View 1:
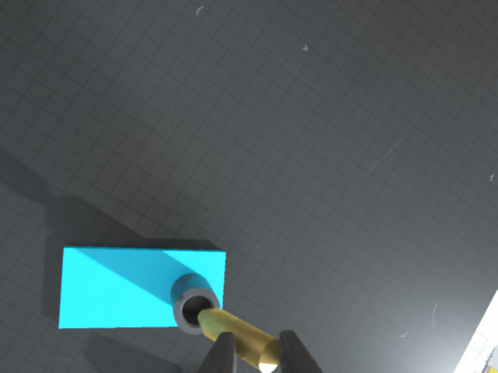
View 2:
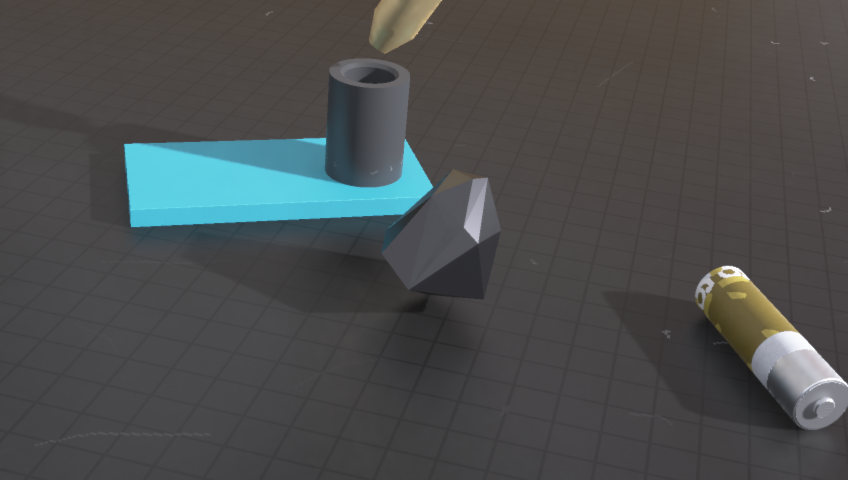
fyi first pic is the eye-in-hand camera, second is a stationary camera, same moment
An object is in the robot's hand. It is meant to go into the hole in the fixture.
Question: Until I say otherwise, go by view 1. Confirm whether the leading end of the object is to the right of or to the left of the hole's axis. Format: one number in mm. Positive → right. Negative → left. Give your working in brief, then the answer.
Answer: Tip at x=203, y=315, hole at x=197, y=311
Gap along the axis ≈ 7.8 mm
Pushed straight in, it lands at x=201, y=310
Its miss has a component of 3.6 px right
Scale that way ≈ 2.08 px/mm
Offset = 3.6 / 2.08 = 1.7 mm
Answer: 1.7
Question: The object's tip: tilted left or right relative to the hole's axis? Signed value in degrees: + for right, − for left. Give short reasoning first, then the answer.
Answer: Tip at x=203, y=315
30 mm back along its center line: x=246, y=341
If it were straight, that would be at x=212, y=340
The difference has a component of 32.6 px right
At about 2.47 px/mm, that's 32.6 / 2.47 = 13.2 mm
Its tail end leans asin(13.2 / 30) = 26° that way, so its tip points left
Answer: -26
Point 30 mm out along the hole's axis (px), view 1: x=205, y=333
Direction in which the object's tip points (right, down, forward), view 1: [-0.69, -0.14, 0.72]
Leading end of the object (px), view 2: x=377, y=46
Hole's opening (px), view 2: x=369, y=72
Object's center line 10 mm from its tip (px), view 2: x=398, y=18
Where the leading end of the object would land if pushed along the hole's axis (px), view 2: x=375, y=72
